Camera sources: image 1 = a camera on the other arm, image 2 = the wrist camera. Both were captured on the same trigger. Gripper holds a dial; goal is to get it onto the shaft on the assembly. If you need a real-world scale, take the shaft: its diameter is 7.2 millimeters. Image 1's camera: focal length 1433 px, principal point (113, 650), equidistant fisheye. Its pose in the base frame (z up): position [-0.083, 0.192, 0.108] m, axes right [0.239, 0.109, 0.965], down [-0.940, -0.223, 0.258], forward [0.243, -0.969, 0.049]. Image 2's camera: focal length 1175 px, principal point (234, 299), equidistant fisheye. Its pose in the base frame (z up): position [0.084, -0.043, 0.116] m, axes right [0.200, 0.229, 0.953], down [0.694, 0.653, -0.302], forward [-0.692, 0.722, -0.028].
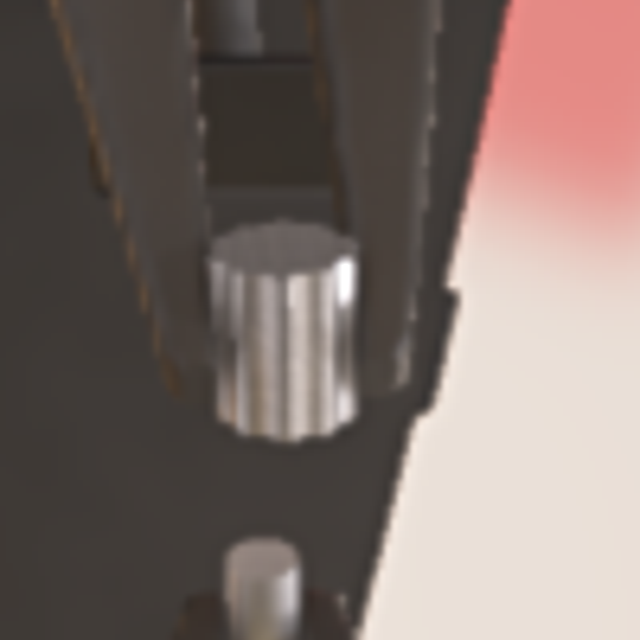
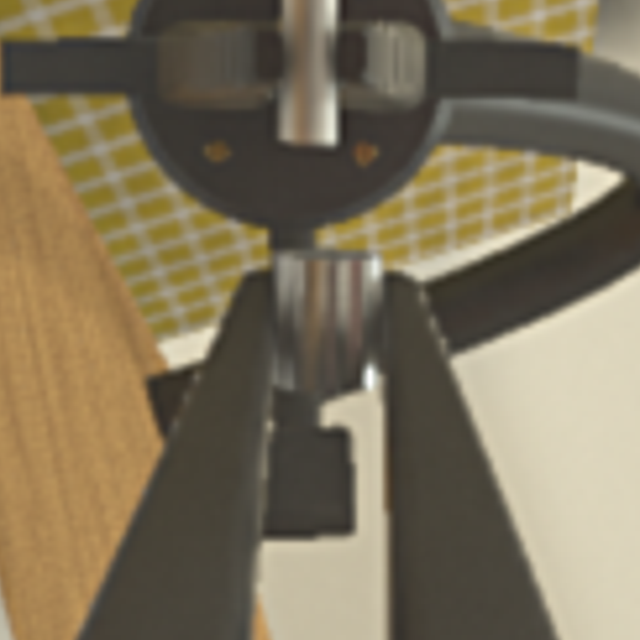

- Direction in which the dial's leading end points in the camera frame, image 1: [0.08, 0.78, 0.62]
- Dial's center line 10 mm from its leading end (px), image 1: (284, 314)
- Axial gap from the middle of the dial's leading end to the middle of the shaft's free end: 14.4 mm
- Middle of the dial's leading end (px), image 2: (329, 254)
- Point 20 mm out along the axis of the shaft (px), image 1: (258, 384)
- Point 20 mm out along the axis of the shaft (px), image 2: (306, 289)
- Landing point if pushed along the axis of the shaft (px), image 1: (286, 525)
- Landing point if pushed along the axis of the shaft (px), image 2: (330, 143)
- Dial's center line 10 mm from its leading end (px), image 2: (328, 330)
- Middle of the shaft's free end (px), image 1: (262, 559)
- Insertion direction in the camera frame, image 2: [0.00, -0.99, -0.17]
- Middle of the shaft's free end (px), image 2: (308, 141)
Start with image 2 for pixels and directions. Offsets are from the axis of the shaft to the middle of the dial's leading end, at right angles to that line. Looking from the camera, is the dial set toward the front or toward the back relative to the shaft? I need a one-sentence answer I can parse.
It is set toward the front.
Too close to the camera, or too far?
Too close.
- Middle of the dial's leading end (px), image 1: (285, 404)
